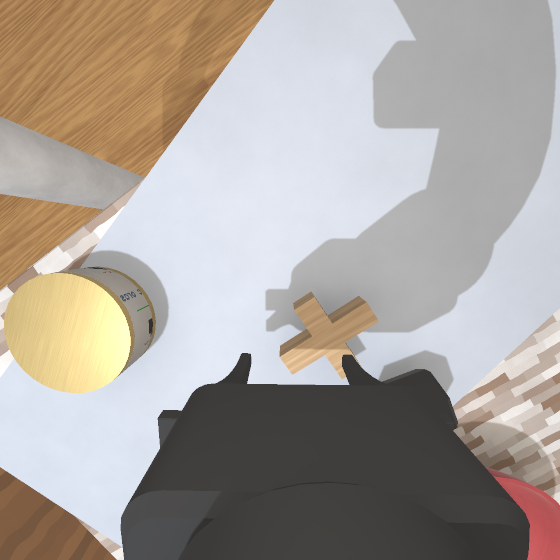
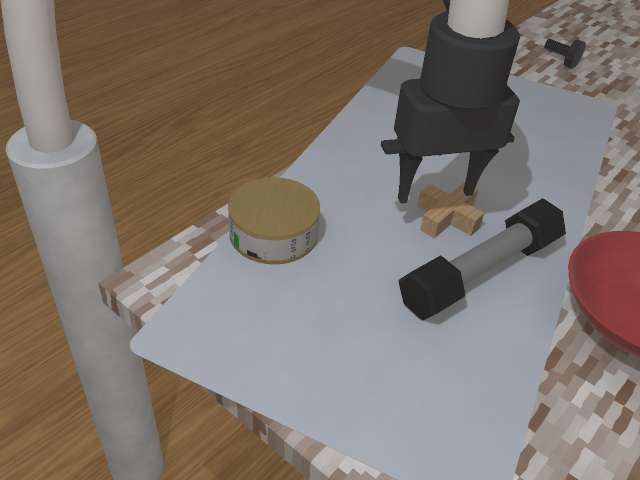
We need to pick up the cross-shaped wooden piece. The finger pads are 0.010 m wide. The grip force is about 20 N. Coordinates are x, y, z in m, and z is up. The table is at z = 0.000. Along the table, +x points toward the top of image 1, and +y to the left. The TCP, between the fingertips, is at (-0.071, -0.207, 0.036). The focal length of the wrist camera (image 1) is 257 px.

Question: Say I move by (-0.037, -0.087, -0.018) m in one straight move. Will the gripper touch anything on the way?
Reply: Yes.

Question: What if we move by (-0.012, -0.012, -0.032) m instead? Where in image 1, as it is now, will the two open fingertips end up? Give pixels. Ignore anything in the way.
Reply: (271, 354) and (347, 355)

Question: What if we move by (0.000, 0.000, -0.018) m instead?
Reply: (254, 348) and (336, 349)

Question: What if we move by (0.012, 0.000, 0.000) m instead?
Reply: (250, 343) and (342, 344)
